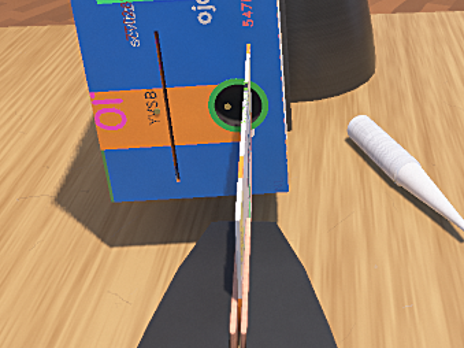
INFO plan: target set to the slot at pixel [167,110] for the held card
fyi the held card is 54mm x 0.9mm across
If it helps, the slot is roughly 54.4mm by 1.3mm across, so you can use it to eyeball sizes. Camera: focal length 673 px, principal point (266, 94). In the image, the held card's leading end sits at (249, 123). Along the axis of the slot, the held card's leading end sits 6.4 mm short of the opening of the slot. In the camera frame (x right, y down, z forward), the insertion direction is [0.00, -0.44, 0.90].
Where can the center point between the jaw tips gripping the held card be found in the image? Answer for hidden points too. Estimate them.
(244, 235)
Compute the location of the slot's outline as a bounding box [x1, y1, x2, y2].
[154, 33, 179, 179]
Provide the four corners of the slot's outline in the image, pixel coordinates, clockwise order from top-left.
(154, 33), (158, 33), (179, 178), (176, 179)
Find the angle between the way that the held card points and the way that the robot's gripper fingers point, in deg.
1
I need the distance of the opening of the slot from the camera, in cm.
21.8 cm
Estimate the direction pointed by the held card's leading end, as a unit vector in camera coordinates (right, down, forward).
[0.00, -0.44, 0.90]
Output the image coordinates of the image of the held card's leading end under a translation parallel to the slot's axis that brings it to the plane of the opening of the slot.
(250, 114)
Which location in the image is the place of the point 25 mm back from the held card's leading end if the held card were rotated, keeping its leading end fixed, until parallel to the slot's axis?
(247, 166)
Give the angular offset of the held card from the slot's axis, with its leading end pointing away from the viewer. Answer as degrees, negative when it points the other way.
0
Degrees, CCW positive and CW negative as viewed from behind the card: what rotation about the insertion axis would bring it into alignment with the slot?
4°
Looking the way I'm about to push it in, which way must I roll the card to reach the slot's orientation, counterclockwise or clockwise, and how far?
Counterclockwise, 4°.
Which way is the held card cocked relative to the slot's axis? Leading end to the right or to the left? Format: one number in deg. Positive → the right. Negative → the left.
0
